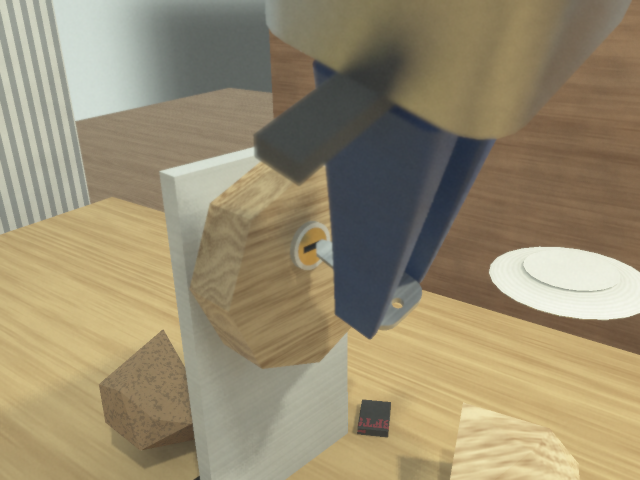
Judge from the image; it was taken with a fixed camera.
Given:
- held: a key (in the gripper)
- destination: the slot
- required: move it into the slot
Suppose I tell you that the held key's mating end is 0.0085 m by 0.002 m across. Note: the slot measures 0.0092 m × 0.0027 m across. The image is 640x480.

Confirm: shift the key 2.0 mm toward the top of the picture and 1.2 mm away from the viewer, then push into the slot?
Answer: No. That move goes the wrong way. Tilt the key's back end 15° toward the top of the picture and 14° toward the viewer, pivoting on its tip. Turn it 20° clockwise, as seen from its back end. Shift the key 2.0 mm toward the bottom of the picture and 1.2 mm away from the viewer. Then push it straight in.
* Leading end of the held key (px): (319, 242)
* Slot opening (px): (312, 246)
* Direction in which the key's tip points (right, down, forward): [-0.71, -0.56, 0.44]
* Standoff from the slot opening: 3.2 mm
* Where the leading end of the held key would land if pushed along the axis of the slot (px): (312, 240)
